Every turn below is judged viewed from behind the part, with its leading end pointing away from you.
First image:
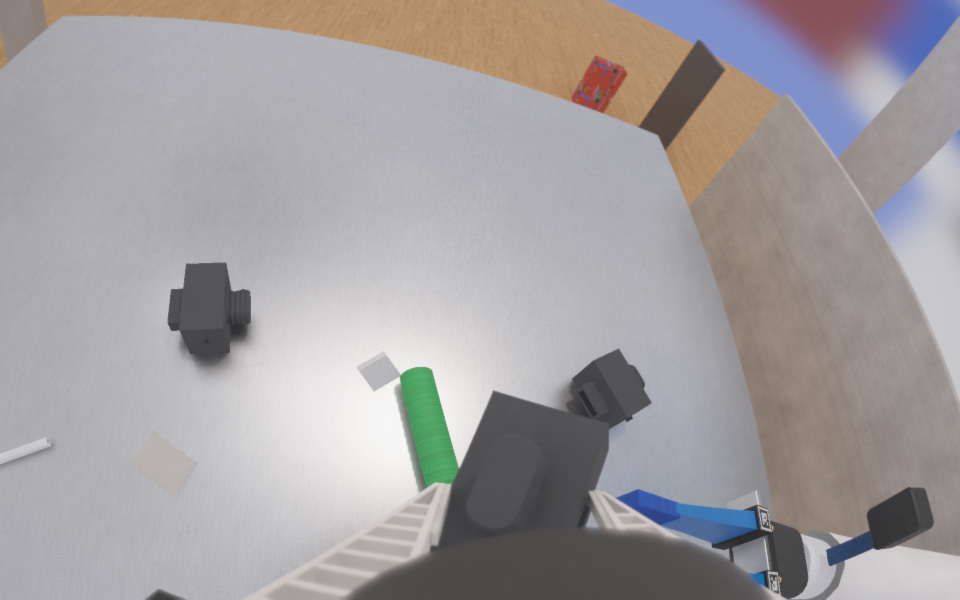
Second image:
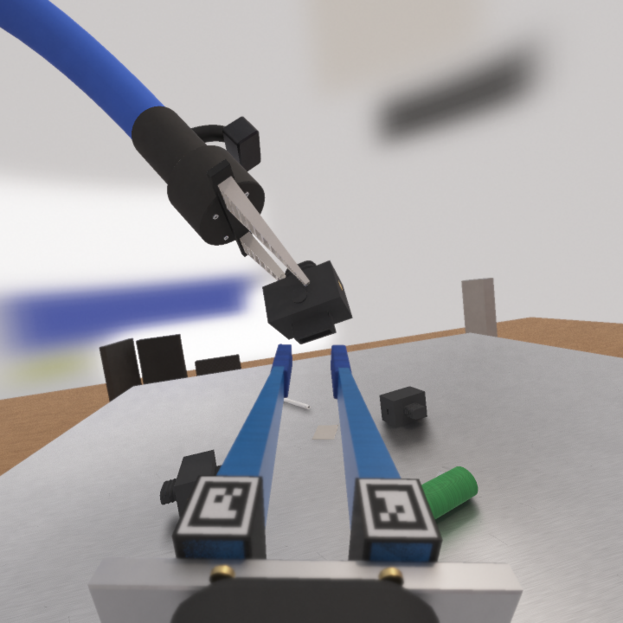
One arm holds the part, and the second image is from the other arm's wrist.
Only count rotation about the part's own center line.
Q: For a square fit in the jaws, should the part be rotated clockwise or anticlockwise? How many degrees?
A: 19.1° anticlockwise
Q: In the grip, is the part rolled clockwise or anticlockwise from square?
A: Clockwise
